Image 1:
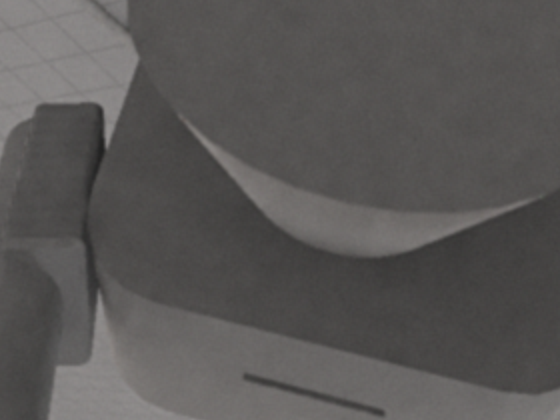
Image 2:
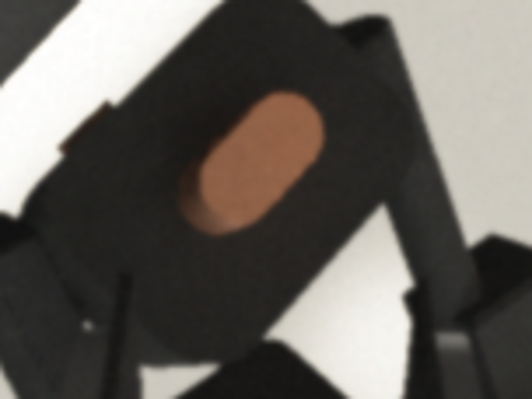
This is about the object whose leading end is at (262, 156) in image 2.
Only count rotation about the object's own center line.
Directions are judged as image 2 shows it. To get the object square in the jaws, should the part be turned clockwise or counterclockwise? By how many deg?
15° clockwise

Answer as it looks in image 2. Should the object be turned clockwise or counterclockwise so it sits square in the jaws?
Clockwise
